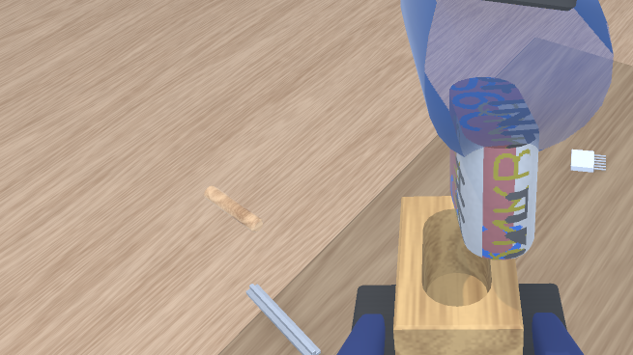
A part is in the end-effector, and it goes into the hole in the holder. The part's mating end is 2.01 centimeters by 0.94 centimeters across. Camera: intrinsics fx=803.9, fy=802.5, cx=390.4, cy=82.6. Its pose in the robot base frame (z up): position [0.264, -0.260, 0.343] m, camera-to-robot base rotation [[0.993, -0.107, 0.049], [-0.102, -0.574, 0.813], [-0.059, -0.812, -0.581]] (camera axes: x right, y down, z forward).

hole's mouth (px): [455, 254]
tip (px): [489, 216]
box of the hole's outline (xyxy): [421, 209, 491, 305]
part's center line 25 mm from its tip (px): [492, 49]
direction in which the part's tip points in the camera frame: [0.04, 0.90, 0.43]
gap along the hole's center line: 8.8 mm
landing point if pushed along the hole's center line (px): [489, 264]
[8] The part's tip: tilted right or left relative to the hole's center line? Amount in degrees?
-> left, 1 deg
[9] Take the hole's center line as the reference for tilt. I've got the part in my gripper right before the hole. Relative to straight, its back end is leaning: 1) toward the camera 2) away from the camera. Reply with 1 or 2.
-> 2
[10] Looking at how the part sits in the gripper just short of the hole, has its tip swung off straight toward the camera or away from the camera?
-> Its tip has swung 5° toward the camera.
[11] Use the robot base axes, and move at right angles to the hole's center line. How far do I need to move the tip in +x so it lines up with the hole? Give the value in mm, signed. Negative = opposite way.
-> -4.4
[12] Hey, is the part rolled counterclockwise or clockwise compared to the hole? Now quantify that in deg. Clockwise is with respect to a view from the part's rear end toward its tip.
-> counterclockwise, 8 deg
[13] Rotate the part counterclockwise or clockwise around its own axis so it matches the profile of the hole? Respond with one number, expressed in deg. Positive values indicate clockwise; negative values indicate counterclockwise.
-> 8
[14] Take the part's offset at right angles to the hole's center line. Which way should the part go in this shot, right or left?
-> It should go left.
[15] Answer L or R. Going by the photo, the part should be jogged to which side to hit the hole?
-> L
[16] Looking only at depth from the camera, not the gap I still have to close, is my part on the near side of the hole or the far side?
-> It's on the near side.
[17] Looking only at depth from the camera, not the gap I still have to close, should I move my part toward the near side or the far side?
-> Toward the far side.
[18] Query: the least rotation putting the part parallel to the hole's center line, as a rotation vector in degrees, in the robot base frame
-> [5, -2, 0]
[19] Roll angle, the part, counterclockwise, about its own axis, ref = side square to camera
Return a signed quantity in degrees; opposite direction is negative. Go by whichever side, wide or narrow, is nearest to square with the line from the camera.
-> 12
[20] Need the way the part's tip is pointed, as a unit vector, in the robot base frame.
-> [-0.04, -0.17, -0.98]
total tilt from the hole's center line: 5 deg
